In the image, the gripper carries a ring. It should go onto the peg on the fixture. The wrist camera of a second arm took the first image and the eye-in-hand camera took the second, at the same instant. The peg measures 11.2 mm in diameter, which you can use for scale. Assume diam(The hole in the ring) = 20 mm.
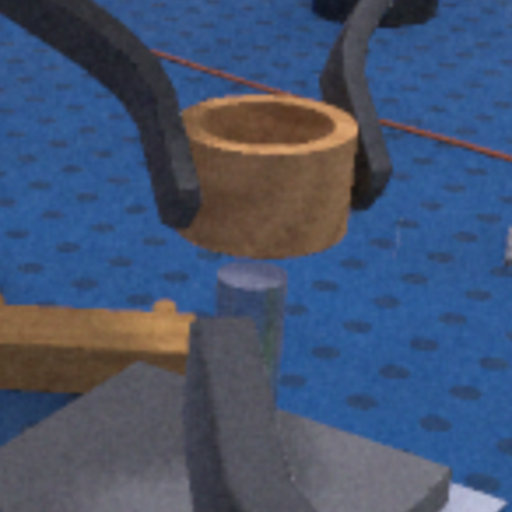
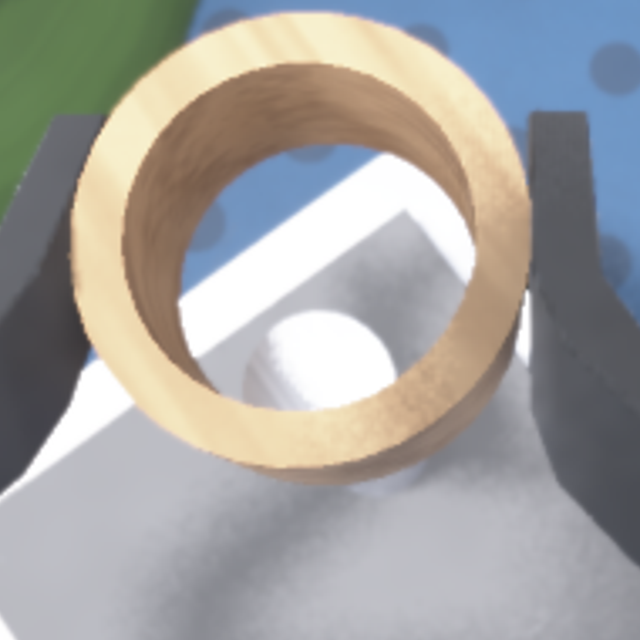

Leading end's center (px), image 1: (259,225)
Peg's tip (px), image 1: (252,274)
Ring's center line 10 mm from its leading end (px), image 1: (263,161)
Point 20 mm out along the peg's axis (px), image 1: (261,152)
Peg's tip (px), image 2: (317,388)
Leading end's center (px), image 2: (328,288)
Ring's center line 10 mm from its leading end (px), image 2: (309,255)
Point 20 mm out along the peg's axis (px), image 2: (275,348)
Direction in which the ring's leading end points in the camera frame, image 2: [-0.01, 0.23, 0.97]
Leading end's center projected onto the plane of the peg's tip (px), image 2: (345,316)
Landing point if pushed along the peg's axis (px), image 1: (254,289)

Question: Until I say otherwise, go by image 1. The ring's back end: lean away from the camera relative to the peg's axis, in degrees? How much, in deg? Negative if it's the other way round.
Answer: -1

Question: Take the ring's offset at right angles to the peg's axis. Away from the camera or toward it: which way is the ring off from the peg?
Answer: toward

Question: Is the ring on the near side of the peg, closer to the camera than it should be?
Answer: Yes

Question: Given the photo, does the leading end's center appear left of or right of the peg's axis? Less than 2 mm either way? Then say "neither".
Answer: neither

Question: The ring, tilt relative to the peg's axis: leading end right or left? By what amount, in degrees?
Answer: 0°
